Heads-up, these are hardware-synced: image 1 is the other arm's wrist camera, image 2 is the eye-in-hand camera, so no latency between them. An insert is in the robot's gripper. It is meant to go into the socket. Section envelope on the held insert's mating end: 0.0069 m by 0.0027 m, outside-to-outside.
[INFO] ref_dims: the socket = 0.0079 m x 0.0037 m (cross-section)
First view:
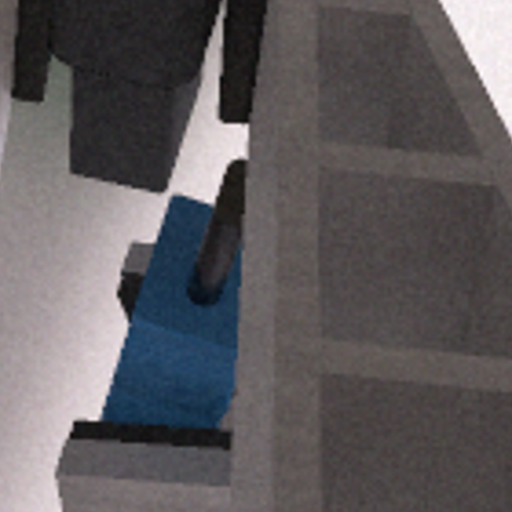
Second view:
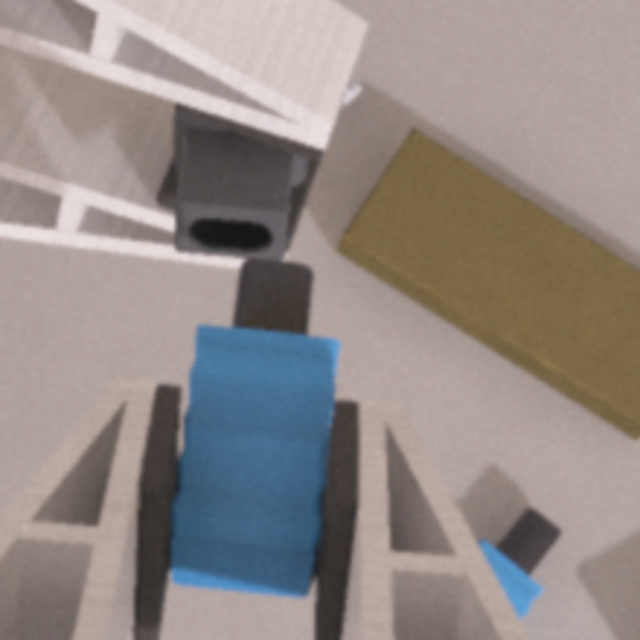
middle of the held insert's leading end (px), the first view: [237, 192]
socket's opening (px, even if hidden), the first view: [136, 127]
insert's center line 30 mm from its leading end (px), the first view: [163, 404]
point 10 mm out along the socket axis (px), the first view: [131, 214]
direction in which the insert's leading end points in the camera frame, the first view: [0.20, -0.70, -0.69]
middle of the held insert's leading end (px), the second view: [276, 269]
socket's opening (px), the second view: [230, 235]
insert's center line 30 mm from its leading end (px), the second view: [243, 557]
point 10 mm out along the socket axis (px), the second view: [221, 308]
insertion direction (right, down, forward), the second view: [0.05, -0.79, 0.61]
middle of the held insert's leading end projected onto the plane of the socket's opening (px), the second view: [284, 188]
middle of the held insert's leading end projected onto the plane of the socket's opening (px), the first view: [249, 97]

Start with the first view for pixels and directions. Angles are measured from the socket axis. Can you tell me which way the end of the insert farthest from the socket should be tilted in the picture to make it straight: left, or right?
Right

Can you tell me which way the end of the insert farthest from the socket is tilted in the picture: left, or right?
Left

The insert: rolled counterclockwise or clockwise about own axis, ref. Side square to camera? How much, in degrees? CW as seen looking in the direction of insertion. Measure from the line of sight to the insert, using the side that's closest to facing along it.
clockwise, 2 degrees

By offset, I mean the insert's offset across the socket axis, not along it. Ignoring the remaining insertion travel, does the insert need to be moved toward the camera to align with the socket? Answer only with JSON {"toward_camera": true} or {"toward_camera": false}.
{"toward_camera": true}

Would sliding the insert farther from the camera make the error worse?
Yes

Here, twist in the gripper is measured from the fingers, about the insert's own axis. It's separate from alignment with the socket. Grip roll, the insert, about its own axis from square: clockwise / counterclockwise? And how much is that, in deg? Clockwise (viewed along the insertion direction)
0 degrees

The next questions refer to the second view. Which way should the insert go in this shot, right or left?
It should go left.

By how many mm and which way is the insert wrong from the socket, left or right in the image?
5 mm right

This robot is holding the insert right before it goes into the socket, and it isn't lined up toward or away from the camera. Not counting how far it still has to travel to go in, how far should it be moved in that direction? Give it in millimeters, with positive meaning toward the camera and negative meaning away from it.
-7 mm

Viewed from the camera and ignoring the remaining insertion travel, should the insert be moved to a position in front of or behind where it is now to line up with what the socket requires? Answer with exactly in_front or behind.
behind
